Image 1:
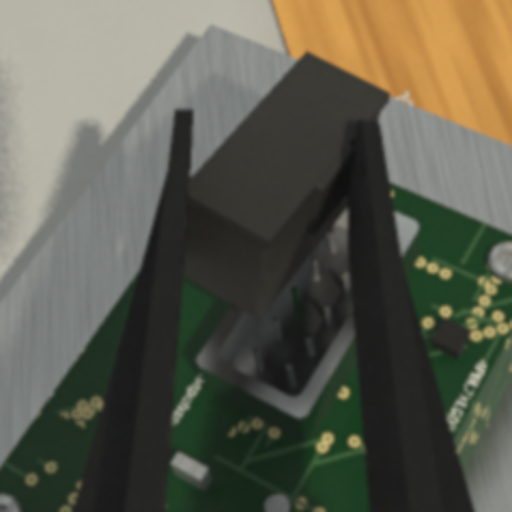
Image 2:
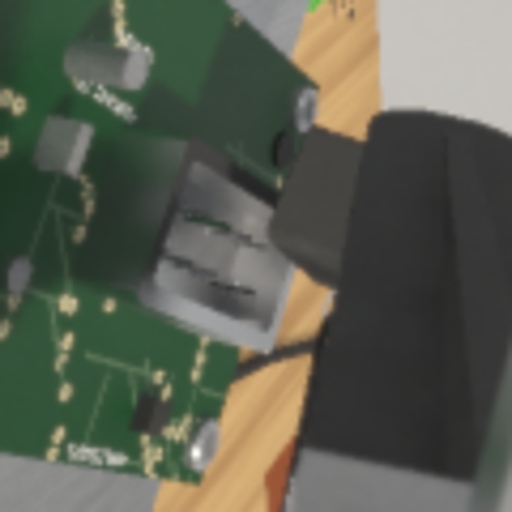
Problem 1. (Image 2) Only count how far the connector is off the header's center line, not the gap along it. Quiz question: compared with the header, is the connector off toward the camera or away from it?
Away from it

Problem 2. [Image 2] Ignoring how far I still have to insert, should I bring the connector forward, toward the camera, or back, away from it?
I should bring it forward.

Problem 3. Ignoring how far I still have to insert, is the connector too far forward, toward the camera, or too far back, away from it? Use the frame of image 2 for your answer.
It's too far back.

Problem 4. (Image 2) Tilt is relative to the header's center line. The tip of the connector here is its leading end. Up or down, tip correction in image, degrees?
Down 7°

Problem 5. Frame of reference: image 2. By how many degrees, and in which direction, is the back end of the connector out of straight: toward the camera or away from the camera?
10°, away from the camera

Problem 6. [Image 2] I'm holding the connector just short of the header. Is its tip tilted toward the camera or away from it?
Toward the camera.

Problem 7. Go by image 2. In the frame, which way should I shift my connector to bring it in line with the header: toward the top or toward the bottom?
bottom
